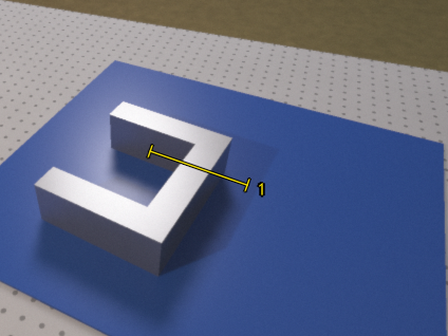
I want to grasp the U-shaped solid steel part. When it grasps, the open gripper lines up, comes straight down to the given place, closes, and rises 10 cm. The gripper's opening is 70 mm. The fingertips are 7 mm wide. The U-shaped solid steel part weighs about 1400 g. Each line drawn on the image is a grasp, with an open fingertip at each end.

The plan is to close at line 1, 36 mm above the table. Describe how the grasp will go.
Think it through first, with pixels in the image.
Open fingertips: (150, 151) and (247, 185)
Way in: clear.
Between the pads: nothing. They close 2 mm short of it.
Answer: The fingers miss it, and close on air.
